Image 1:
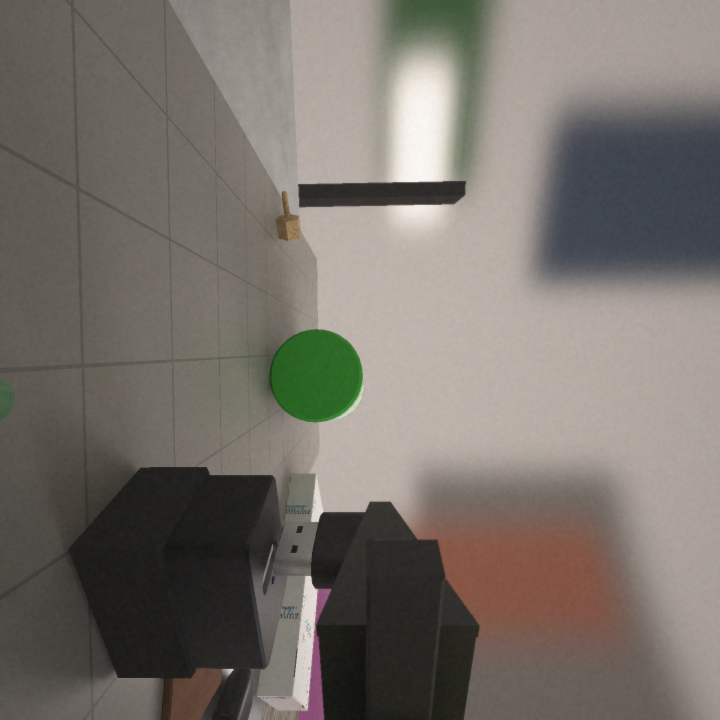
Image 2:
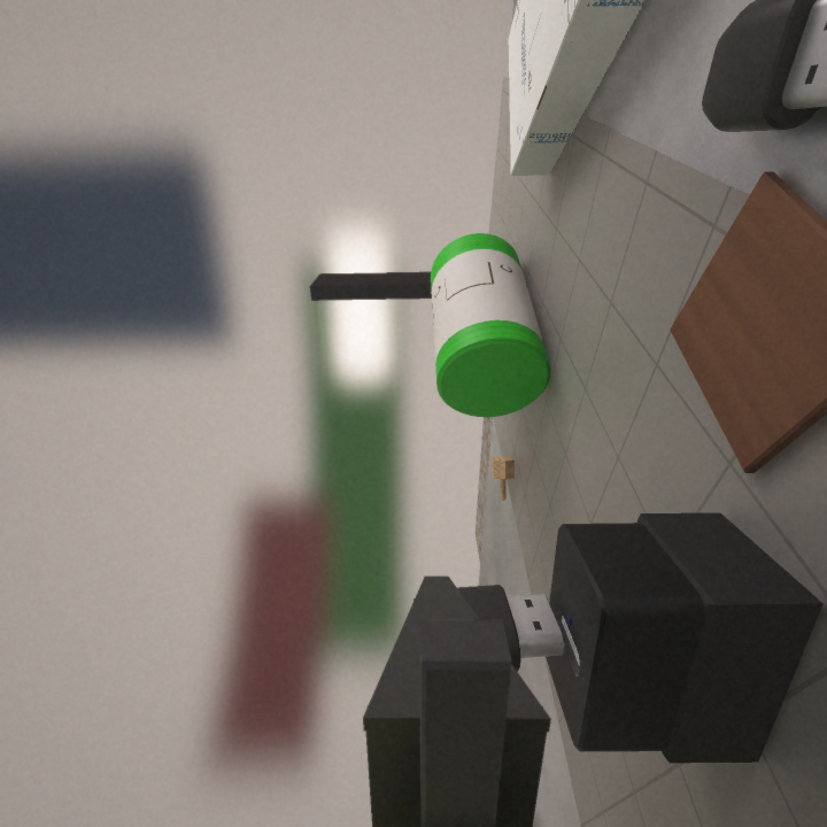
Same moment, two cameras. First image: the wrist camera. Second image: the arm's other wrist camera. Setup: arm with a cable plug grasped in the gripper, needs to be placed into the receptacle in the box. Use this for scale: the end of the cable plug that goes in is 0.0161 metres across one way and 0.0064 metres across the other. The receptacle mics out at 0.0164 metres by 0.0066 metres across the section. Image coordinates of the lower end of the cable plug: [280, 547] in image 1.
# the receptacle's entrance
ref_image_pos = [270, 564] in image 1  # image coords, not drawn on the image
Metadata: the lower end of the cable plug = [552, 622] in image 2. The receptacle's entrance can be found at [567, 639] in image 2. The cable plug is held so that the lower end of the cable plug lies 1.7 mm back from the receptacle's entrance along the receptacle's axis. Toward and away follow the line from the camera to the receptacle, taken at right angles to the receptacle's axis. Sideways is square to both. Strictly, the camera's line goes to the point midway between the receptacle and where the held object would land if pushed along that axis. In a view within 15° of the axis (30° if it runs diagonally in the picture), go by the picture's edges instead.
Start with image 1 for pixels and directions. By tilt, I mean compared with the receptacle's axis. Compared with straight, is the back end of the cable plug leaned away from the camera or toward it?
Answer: Toward the camera

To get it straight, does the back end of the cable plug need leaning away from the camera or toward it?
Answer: Away from the camera

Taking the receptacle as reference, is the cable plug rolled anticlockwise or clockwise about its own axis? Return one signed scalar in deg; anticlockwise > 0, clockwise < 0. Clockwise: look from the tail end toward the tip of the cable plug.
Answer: 0

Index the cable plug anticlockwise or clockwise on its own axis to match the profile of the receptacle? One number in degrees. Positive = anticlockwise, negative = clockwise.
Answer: 0

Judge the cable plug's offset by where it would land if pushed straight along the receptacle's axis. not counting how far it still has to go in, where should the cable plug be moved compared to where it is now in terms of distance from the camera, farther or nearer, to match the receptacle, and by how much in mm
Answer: nearer, 3 mm

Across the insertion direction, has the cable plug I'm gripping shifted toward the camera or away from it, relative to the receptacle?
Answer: It has shifted away from the camera.

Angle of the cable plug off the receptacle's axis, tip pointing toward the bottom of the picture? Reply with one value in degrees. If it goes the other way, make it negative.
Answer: -1

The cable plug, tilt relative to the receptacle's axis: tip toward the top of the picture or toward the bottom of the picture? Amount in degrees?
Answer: Up, 1°

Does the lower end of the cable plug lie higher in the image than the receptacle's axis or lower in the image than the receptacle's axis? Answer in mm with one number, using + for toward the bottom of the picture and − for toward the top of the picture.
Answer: -4
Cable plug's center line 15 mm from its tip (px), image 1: [331, 547]
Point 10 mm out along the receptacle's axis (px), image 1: [306, 564]
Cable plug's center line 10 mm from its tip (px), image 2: [513, 625]
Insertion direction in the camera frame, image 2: [1.00, -0.02, -0.01]
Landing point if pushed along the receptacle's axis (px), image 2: [559, 622]
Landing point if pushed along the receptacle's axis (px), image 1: [274, 547]

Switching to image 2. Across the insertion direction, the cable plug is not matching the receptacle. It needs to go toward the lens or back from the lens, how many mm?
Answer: Toward the lens, 4 mm.

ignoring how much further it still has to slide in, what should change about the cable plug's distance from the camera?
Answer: make it closer

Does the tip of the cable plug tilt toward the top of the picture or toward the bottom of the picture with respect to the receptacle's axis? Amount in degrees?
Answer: Up, 3°

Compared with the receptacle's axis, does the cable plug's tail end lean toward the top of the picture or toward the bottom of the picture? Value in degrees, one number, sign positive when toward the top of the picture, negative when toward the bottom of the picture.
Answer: -3
